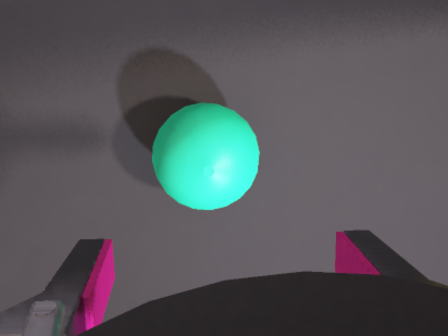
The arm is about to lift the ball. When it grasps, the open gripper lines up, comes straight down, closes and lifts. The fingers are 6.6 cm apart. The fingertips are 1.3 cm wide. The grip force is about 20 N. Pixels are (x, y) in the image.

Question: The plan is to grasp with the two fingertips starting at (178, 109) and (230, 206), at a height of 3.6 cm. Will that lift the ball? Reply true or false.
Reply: true
